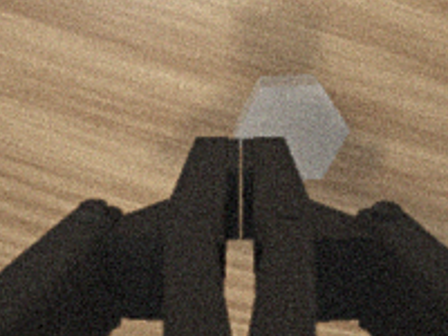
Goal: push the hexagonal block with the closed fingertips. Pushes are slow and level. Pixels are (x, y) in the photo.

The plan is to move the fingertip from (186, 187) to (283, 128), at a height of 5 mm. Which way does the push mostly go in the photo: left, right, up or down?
right

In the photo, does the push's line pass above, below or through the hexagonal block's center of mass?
Through it

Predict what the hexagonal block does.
It slides along with almost no turn.
